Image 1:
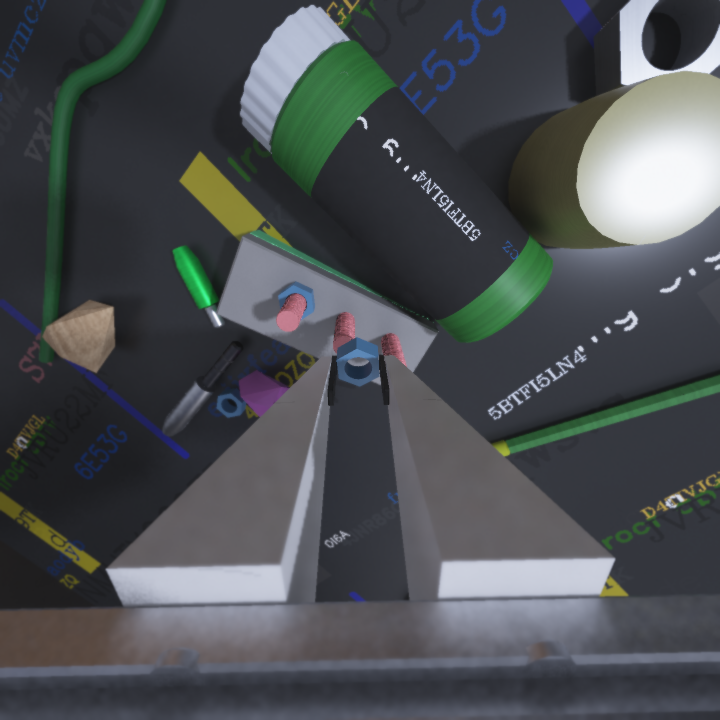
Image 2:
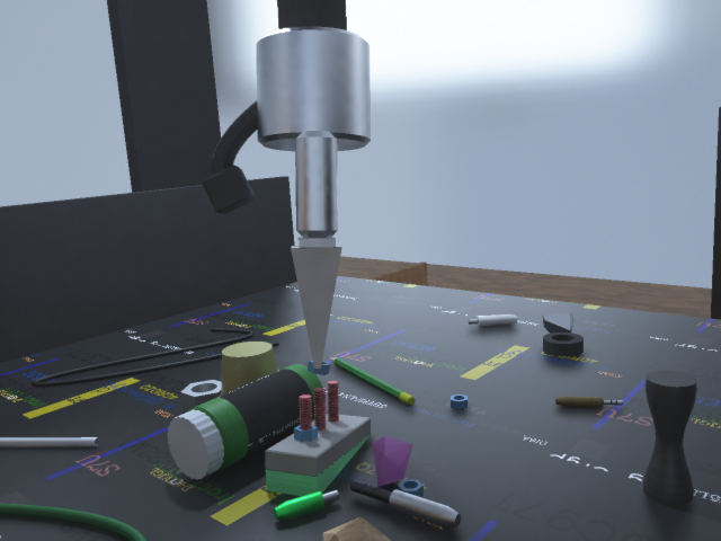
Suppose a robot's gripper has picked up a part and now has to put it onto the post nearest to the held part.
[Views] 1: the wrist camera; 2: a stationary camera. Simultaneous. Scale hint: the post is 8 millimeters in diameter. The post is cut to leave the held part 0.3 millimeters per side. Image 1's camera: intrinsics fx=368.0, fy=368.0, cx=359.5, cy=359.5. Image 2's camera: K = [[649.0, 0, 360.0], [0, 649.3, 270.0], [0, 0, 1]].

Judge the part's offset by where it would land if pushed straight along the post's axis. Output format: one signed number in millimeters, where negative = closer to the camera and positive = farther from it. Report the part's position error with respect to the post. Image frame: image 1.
-1

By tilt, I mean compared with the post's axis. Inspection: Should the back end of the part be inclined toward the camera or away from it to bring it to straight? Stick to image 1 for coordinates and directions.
The back end should be inclined 11° toward the camera.

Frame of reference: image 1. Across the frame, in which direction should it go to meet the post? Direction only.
left

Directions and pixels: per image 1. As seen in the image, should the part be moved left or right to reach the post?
Left

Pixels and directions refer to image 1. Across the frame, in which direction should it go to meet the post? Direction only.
left
